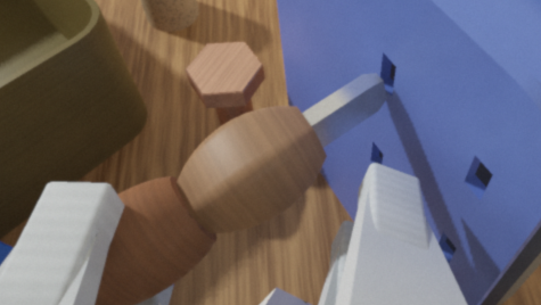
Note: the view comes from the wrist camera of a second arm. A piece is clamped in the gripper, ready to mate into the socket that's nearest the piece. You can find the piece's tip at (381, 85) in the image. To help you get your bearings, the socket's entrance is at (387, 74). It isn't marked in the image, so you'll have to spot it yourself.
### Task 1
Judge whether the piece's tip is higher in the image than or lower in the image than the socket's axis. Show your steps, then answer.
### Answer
Leading end at (381, 85), socket at (387, 74)
Gap along the axis ≈ 1.3 mm
Pushed straight in, it lands at (386, 83)
Its miss has a component of 7.0 px toward the bottom of the picture
Scale that way ≈ 3.94 px/mm
Offset = 7.0 / 3.94 = 1.8 mm
Final answer: lower
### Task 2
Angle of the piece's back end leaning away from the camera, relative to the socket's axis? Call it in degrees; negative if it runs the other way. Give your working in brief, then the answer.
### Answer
If it were straight, the piece would be seen about 67° from end-on
It's seen about 76° from end-on
Its back end leans 76 - 67 = 9° further from the camera, so its leading end points nearer to the camera
Final answer: 9
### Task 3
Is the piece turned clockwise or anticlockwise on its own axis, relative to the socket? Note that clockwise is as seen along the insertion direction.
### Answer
anticlockwise
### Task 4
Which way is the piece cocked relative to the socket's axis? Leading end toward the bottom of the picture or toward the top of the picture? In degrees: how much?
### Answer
6 deg up
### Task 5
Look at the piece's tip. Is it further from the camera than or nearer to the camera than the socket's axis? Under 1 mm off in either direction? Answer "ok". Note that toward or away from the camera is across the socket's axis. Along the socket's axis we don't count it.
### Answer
further
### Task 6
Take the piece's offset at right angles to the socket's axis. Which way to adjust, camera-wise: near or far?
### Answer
Near.
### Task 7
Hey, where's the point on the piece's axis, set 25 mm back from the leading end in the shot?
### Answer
(298, 140)
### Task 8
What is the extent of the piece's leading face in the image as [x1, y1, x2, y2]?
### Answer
[376, 72, 387, 98]
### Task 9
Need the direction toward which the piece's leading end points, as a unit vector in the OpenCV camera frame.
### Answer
[0.82, -0.52, 0.24]
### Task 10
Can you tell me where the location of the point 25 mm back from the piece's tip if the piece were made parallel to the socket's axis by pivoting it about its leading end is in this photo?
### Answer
(295, 130)
